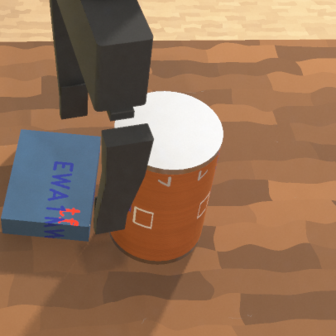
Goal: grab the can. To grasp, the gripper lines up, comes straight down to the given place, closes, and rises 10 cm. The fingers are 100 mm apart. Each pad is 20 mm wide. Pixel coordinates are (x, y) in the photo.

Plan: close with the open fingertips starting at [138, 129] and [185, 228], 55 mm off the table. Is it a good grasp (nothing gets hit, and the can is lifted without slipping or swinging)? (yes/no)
yes
